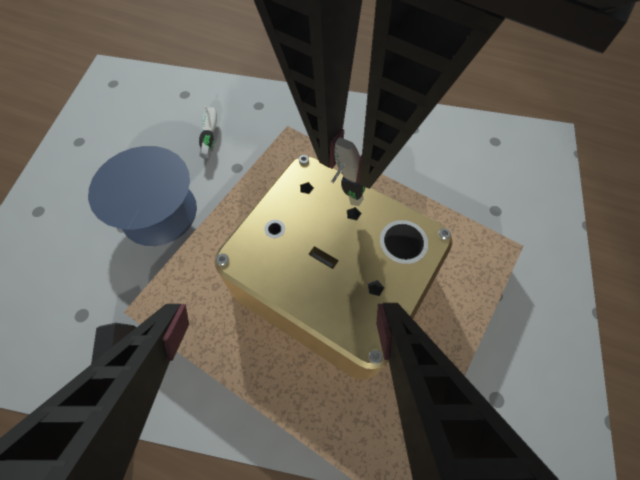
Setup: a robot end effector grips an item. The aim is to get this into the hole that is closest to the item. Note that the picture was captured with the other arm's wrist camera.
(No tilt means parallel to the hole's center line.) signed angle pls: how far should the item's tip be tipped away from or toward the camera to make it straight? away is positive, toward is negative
-5°
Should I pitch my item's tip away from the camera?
No.
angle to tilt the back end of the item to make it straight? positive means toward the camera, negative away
-5°
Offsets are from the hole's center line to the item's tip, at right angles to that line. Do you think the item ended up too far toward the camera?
No
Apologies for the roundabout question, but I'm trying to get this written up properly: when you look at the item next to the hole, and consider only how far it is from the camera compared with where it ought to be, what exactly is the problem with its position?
It's too far from the camera
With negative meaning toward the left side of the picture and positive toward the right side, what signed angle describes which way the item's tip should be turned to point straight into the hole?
-10°
